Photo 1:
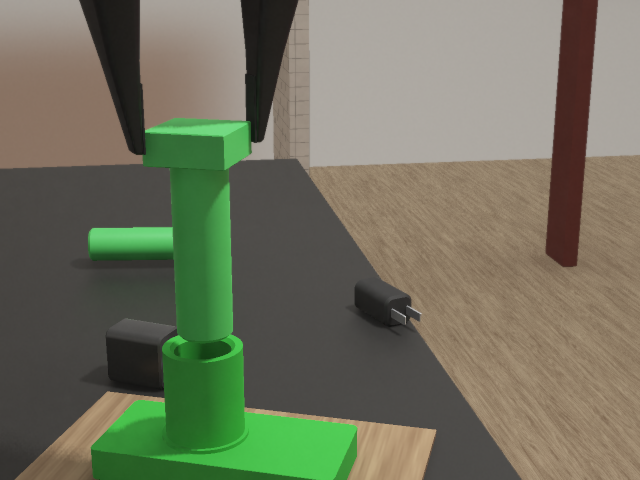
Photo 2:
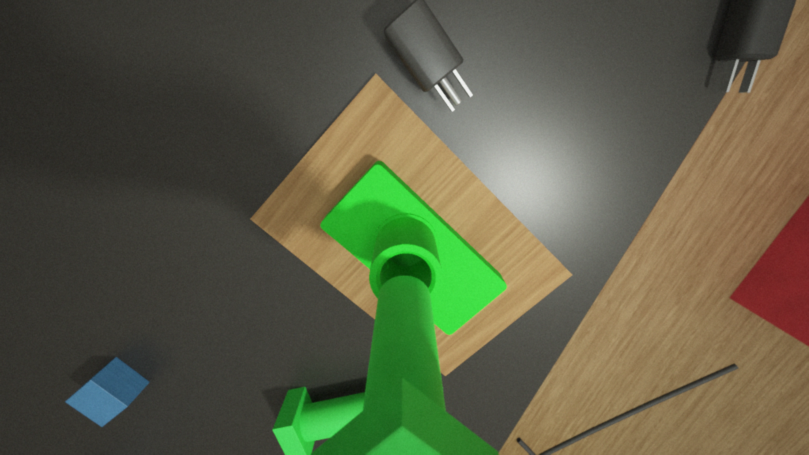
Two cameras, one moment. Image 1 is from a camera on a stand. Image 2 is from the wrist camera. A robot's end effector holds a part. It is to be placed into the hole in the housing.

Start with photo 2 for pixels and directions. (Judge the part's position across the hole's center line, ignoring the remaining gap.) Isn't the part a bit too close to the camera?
No

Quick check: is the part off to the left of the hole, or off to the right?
It's off to the left.

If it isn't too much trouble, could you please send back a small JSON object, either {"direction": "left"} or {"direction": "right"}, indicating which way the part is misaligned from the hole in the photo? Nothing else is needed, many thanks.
{"direction": "left"}

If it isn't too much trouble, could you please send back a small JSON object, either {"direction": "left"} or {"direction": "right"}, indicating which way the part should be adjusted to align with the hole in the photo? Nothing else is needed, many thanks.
{"direction": "right"}
